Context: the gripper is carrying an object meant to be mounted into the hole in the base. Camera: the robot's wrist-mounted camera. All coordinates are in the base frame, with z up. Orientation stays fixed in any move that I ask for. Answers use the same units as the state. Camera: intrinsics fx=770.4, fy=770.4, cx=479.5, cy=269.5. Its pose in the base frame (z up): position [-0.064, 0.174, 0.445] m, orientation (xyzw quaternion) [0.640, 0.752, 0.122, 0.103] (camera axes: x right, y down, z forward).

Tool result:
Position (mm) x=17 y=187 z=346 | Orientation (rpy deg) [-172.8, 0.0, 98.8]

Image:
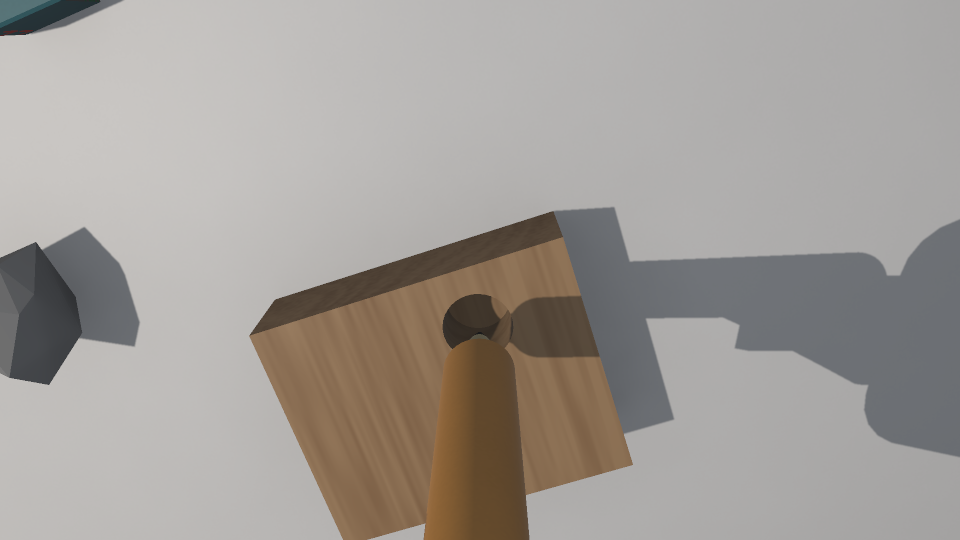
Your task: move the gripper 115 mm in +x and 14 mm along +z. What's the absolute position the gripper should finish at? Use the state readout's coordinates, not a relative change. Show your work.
Now at x=17 y=187 z=346
Move by x=115 y=0 z=14
x: 17 + 115 = 132
y: 187 + 0 = 187
z: 346 + 14 = 360
Answer: x=132 y=187 z=360
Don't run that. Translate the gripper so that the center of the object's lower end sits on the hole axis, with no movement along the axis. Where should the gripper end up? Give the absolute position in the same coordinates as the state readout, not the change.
x=17 y=186 z=346
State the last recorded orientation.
[-172.8, 0.0, 98.8]
